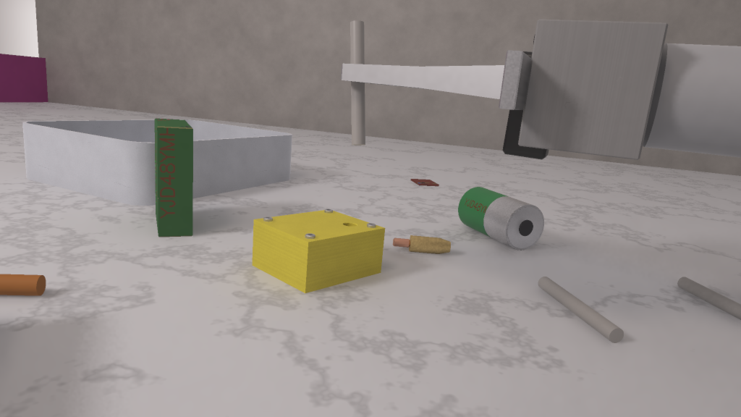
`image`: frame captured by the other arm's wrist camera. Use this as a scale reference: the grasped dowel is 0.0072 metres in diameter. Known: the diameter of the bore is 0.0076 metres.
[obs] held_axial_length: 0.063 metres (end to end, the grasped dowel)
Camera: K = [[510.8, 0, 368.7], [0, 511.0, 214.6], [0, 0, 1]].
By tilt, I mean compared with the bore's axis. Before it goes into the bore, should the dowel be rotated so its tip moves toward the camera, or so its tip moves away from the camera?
It should be rotated so its tip moves away from the camera.
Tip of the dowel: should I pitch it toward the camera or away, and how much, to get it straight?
Away, 10°
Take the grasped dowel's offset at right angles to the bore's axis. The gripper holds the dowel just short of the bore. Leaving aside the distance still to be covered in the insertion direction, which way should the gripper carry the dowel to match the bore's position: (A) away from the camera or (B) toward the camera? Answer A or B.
A
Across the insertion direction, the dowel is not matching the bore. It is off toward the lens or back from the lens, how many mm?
Toward the lens, 3.7 mm.
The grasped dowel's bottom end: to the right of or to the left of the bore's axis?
Right
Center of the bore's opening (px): [350, 224]
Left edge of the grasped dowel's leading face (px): [351, 144]
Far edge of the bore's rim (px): [350, 222]
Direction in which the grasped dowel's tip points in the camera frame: [0.01, 1.00, 0.06]
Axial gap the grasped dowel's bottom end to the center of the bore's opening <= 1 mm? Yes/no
No
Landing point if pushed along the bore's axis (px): [351, 226]
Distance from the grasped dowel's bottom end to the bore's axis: 3.8 mm
